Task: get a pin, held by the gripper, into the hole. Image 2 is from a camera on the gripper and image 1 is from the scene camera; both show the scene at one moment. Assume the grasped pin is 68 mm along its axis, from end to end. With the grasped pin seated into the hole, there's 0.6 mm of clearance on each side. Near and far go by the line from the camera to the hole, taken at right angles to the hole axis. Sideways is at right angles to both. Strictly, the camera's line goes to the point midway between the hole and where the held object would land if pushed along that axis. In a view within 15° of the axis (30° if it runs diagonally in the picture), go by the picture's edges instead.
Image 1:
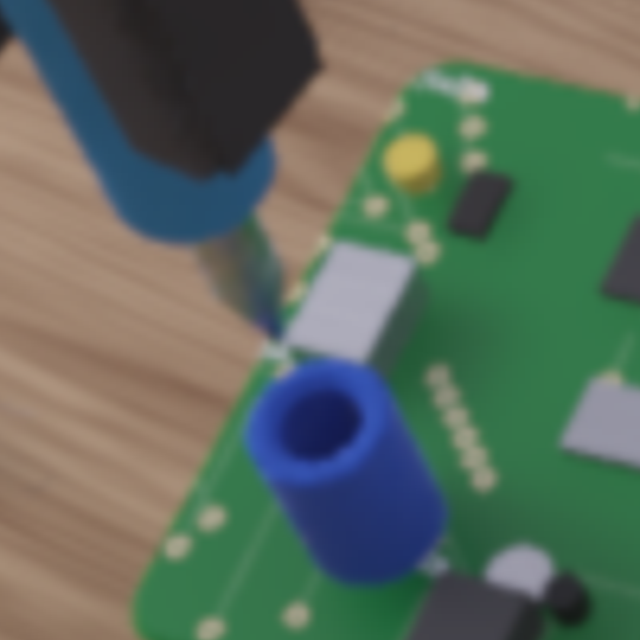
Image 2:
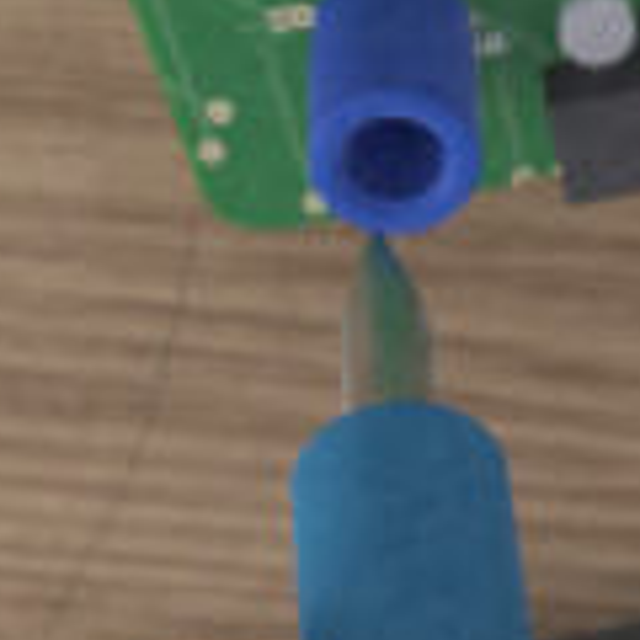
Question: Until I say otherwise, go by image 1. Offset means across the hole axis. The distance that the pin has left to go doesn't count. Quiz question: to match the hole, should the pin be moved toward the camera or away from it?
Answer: Toward it
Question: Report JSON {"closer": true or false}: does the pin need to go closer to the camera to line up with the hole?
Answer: {"closer": true}
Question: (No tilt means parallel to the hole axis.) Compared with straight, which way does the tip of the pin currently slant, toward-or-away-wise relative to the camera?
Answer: Away from the camera
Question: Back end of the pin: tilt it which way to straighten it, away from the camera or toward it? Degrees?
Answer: Away from the camera, 3°
